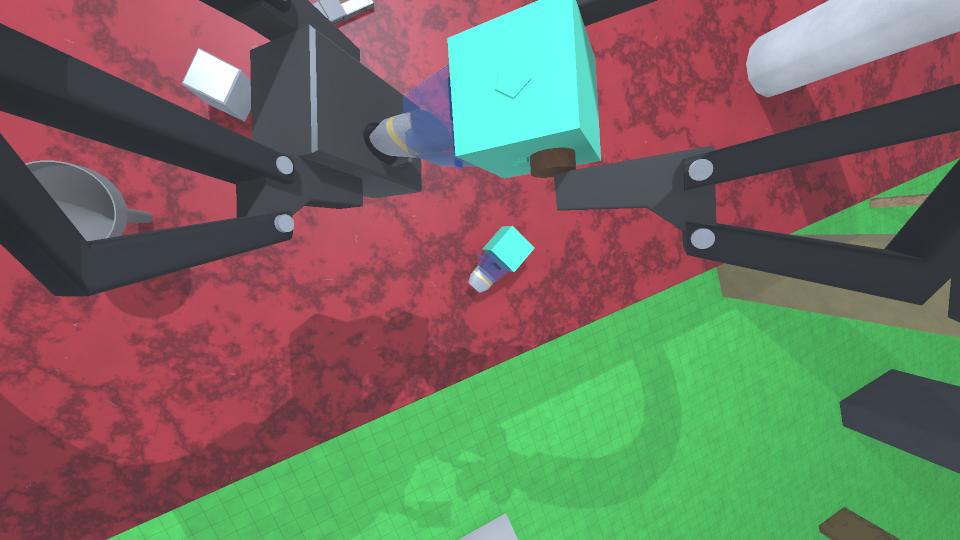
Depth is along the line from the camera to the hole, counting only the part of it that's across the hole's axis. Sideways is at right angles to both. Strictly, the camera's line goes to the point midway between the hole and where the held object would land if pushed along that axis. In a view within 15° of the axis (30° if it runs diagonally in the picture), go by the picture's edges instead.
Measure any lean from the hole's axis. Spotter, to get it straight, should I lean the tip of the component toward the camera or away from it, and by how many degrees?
Toward the camera, 2°

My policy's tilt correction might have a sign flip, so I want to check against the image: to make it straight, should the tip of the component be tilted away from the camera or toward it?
The tip should be tilted toward the camera.

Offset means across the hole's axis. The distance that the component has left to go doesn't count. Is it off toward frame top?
Yes

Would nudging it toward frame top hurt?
Yes

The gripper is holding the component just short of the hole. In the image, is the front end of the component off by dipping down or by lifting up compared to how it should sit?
down

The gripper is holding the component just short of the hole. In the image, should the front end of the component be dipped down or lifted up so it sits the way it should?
up

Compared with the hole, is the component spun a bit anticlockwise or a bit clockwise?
anticlockwise

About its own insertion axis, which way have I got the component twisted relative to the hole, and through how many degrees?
Counterclockwise, through 3 degrees.

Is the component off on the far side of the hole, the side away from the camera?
No

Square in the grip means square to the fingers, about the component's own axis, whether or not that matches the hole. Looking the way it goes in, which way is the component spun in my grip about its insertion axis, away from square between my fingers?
Clockwise

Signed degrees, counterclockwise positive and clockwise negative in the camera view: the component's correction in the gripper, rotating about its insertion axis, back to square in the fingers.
9°

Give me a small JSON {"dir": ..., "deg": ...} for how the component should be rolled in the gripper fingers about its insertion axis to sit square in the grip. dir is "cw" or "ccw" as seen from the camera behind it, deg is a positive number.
{"dir": "ccw", "deg": 9}
